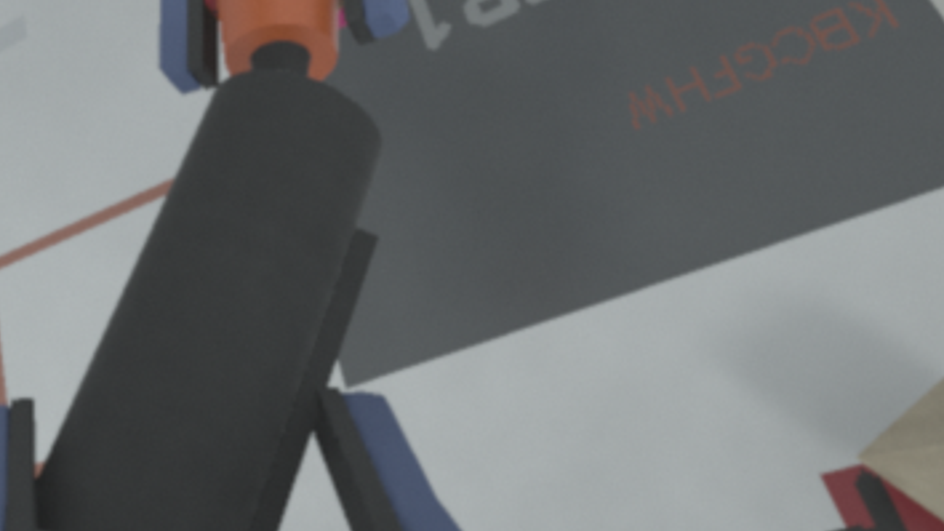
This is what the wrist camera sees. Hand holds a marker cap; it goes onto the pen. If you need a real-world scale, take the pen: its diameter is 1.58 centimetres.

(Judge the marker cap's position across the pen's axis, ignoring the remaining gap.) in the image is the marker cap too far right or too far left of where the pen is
too far right

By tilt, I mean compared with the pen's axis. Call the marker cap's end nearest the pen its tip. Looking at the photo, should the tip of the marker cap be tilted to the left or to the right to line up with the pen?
To the left.

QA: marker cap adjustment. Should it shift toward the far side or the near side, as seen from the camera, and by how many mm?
Far side, 5.4 mm

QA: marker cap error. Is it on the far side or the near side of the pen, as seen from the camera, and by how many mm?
Near side, 5.4 mm

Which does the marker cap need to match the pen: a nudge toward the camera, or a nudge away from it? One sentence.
It needs a nudge away from the camera.
